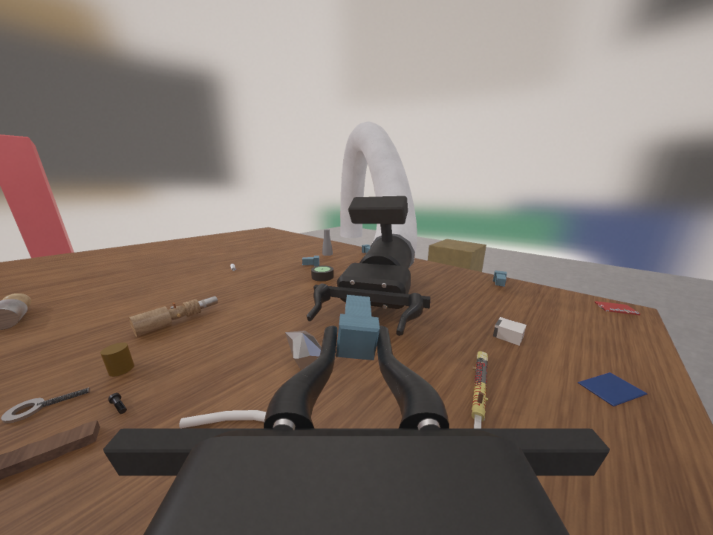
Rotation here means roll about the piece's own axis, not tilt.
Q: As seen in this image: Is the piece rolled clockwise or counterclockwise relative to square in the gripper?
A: Clockwise
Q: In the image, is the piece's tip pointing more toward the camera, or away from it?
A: Away
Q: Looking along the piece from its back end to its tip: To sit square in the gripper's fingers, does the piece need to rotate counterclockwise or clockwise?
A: Counterclockwise
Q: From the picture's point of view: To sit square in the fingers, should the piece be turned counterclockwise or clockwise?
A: Counterclockwise
